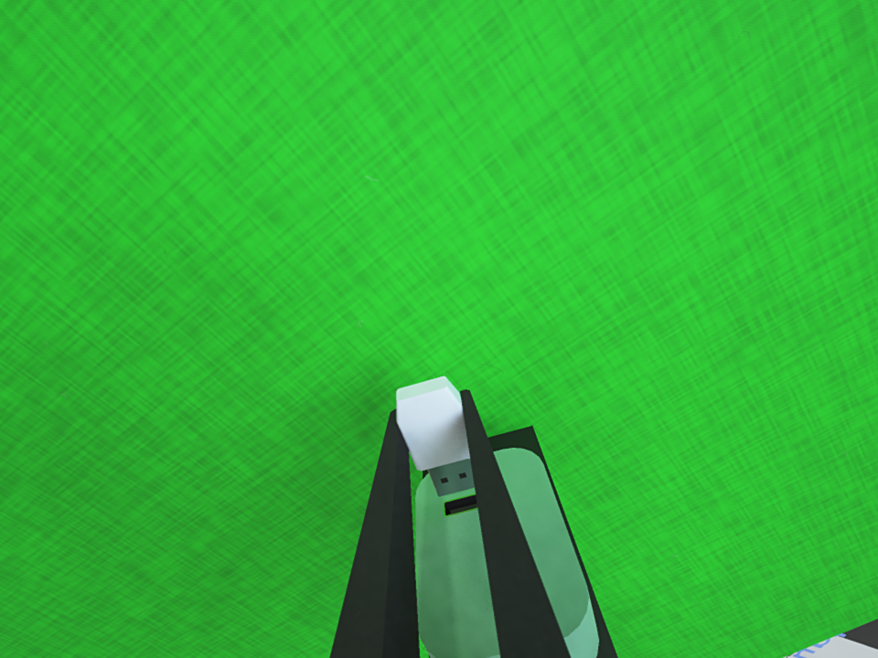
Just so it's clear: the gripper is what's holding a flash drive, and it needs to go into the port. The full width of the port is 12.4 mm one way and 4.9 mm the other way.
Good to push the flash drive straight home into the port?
Yes. It's lined up and straight, so push it straight in.
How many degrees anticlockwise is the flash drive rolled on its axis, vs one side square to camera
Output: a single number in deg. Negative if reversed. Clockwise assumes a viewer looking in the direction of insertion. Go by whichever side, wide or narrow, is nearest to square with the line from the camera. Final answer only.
-10.1
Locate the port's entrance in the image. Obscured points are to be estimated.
[465, 503]
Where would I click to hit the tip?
[458, 486]
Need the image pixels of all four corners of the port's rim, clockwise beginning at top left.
[444, 502], [484, 492], [487, 505], [445, 515]
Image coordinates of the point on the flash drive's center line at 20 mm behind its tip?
[438, 433]
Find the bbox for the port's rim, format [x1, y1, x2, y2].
[444, 492, 487, 515]
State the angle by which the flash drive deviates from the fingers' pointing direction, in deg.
92.1
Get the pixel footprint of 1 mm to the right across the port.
3.4
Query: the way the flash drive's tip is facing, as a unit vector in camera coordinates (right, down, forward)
[0.28, 0.85, 0.44]
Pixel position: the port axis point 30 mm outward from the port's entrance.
[436, 425]
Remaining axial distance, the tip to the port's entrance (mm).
7.3 mm
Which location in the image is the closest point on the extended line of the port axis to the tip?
[458, 486]
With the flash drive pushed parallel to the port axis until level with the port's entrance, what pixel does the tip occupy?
[464, 504]
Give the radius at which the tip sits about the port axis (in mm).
0.1
